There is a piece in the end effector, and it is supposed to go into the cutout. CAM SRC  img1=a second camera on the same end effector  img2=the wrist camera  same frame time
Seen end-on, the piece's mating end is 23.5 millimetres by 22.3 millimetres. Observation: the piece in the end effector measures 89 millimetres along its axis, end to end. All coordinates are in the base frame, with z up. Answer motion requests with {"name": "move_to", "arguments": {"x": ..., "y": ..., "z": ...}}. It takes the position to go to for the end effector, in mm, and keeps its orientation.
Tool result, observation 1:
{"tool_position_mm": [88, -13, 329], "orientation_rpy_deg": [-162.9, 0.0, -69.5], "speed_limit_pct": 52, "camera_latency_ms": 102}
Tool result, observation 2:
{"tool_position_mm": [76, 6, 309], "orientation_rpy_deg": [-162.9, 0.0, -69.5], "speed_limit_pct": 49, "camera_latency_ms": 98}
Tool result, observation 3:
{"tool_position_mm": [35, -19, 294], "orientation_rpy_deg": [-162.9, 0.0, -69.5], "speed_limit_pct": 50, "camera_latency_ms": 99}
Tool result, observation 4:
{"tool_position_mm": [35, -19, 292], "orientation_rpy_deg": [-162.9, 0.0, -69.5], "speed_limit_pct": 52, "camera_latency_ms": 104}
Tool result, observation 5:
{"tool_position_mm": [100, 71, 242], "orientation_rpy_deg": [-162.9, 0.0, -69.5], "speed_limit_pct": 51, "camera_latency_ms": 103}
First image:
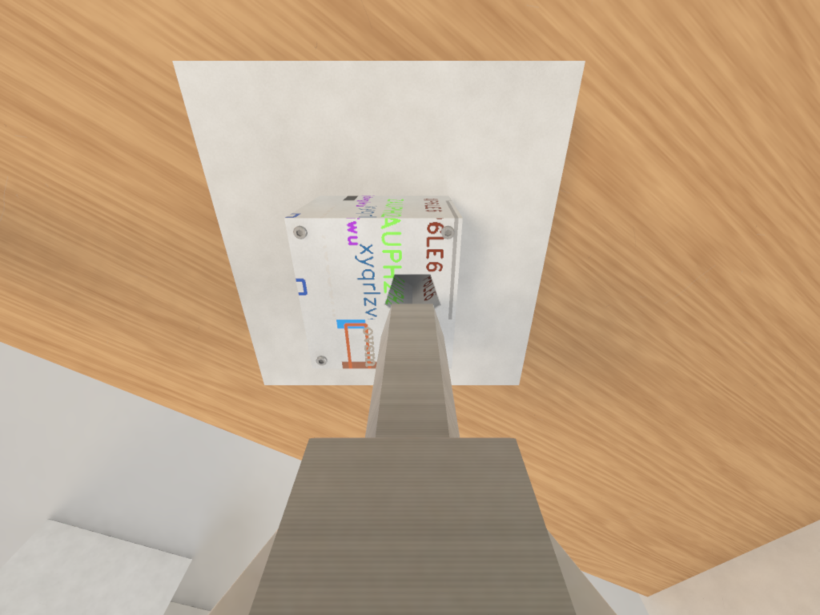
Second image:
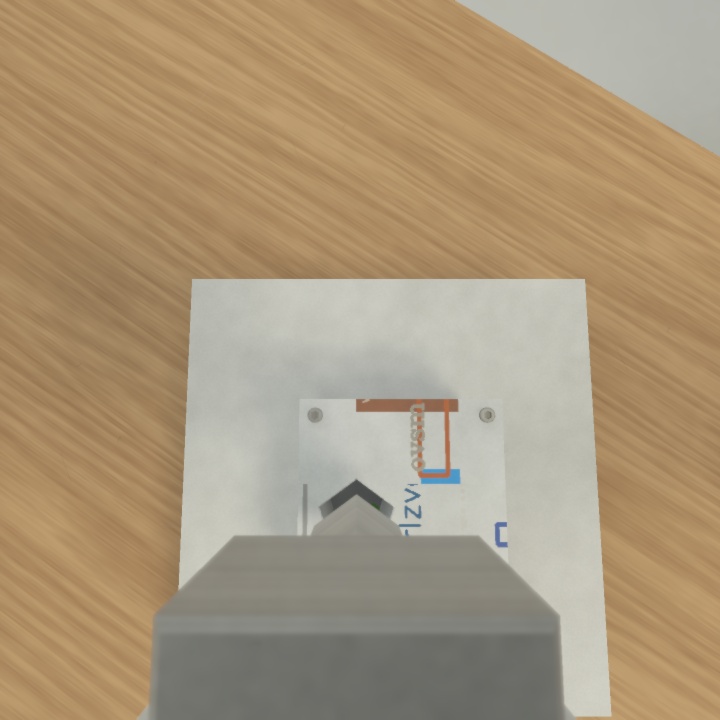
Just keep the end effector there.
{"name": "move_to", "arguments": {"x": 100, "y": 71, "z": 242}}
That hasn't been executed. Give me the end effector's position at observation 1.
[88, -13, 329]
